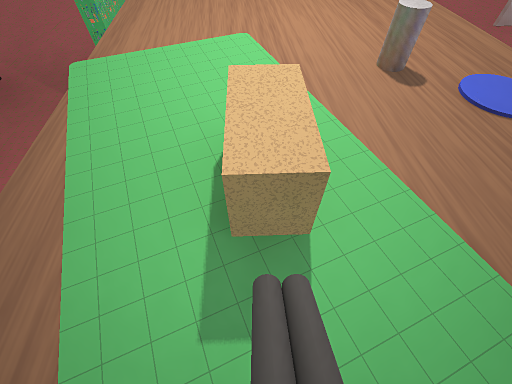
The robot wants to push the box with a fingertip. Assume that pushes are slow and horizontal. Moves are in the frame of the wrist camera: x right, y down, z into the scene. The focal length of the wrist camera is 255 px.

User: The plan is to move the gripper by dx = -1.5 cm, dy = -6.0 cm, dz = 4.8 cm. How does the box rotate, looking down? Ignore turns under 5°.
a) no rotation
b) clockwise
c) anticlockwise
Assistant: b

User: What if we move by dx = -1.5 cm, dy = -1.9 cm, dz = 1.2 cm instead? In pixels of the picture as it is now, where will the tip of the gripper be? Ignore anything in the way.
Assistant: [246, 238]

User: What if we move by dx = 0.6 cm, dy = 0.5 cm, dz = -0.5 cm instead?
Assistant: [297, 307]

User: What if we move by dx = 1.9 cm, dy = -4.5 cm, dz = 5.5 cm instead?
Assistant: [302, 185]

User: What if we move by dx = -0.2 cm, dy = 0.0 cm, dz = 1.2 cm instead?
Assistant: [273, 280]

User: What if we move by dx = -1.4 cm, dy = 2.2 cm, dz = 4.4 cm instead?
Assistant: [249, 298]

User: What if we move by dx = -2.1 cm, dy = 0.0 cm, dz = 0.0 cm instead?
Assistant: [229, 290]

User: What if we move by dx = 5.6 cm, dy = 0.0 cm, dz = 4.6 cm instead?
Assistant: [367, 260]

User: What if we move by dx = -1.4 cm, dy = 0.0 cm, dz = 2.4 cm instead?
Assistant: [248, 271]
